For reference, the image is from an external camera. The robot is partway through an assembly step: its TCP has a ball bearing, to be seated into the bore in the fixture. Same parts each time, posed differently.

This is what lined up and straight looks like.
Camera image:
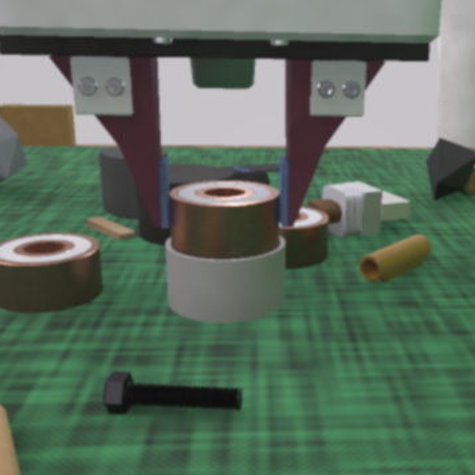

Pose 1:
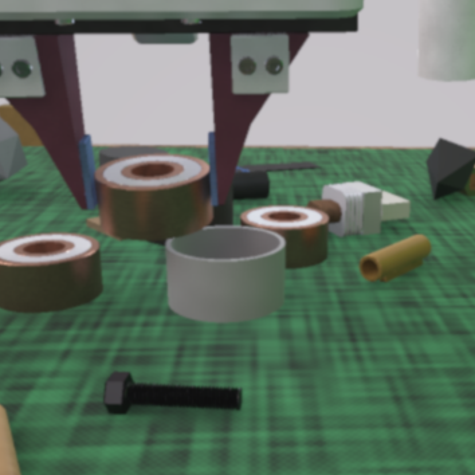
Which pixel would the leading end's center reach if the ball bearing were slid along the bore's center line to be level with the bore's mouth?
(158, 242)

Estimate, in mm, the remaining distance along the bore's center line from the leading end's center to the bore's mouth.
9 mm
